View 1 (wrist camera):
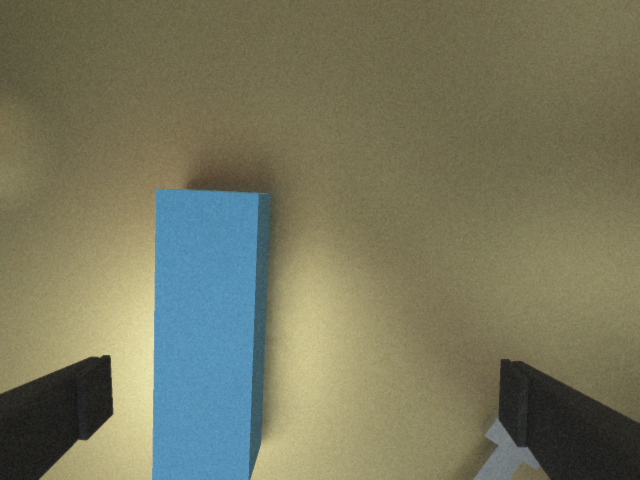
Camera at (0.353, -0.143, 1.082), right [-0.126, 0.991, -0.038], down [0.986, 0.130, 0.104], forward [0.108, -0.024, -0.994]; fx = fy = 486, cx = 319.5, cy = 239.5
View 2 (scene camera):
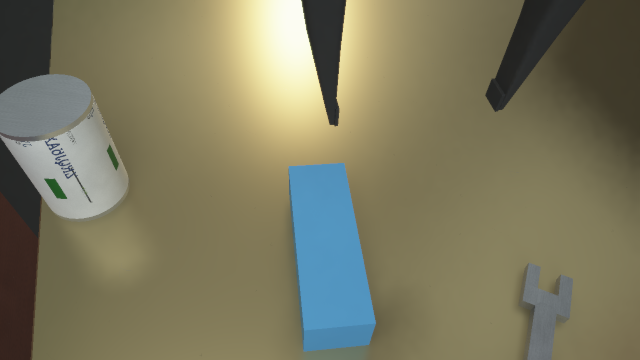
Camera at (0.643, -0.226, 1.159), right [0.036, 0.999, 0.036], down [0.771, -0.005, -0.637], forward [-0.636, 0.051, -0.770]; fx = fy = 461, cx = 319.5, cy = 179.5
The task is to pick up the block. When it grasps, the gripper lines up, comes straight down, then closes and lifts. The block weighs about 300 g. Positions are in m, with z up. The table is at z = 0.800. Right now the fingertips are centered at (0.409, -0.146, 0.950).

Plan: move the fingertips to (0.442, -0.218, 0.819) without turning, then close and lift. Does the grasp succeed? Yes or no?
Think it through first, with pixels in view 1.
Open fingertips: (90, 328) and (282, 330)
Their height above the table: 0.019 m
Way in: clear.
The fingers overlap it by 0.023 m from their tips.
Width at the pads: 0.051 m
Once gripped, the pads press on it head-on.
Weight: about 300 g
Center of mass: (213, 330), 0.001 m horizontally from the middle of where it's gripped
The pads can hold that.
Answer: Yes

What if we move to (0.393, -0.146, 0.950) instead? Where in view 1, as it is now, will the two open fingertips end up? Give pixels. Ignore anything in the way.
(117, 327) and (509, 330)

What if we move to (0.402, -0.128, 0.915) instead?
(208, 331) and (519, 334)
